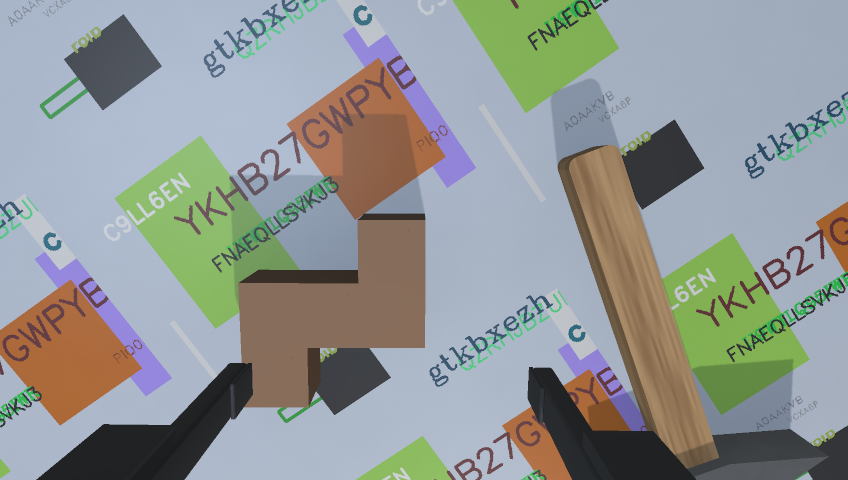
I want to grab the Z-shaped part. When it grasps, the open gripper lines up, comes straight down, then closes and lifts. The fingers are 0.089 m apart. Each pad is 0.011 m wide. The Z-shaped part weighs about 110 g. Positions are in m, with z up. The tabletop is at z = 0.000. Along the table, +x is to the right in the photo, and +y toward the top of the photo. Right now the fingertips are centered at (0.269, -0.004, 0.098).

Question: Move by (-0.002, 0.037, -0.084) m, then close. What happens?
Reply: It's held firmly, and lifts cleanly.
